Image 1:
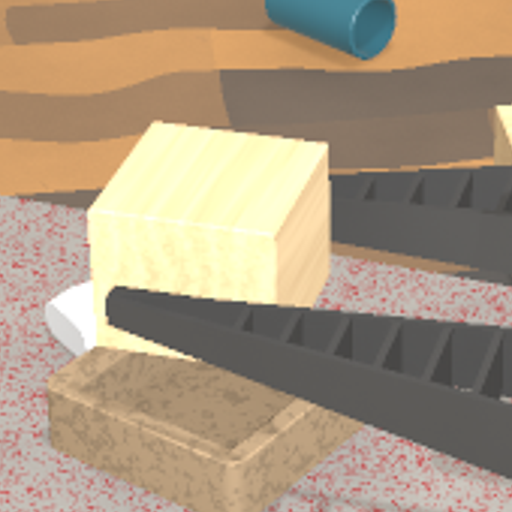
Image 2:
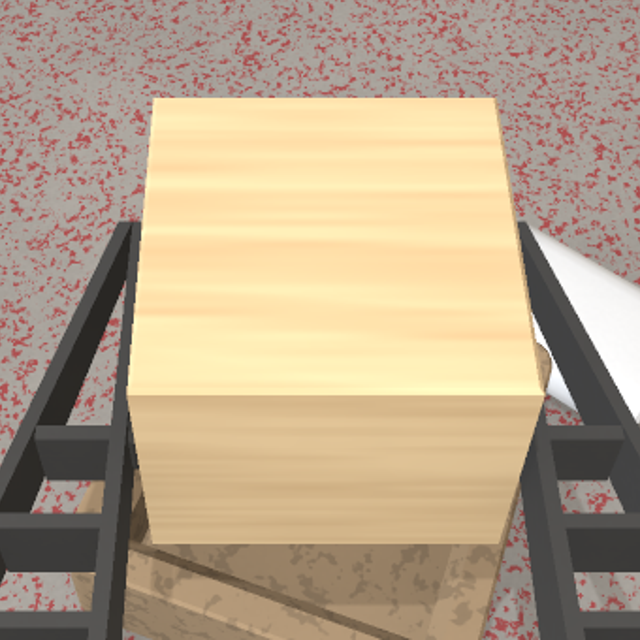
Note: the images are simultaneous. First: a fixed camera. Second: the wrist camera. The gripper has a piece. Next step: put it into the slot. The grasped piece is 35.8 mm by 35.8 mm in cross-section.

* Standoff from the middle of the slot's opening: 13 mm
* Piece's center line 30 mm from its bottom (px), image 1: [211, 175]

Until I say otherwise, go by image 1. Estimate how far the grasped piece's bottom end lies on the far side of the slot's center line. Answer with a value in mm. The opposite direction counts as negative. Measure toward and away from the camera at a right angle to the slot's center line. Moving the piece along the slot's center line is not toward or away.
-1
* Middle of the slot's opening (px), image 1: [213, 365]
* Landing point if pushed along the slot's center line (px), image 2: [318, 452]

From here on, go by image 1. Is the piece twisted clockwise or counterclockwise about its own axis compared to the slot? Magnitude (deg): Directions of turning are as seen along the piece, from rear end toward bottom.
Counterclockwise, 20.1°
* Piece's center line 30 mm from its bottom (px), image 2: [330, 229]

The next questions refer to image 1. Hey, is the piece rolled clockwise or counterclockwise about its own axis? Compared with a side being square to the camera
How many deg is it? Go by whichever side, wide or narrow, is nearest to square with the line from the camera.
Clockwise, 19.2°
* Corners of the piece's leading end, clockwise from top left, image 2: [175, 271], [460, 271], [493, 541], [157, 541]
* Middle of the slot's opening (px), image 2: [320, 444]
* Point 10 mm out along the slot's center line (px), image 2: [322, 402]
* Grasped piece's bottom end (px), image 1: [215, 310]
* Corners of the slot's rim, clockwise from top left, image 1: [80, 378], [198, 296], [344, 352], [229, 442]
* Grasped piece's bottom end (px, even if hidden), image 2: [321, 395]
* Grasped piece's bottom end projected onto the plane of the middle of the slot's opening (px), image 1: [217, 367]
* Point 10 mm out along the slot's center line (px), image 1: [212, 322]
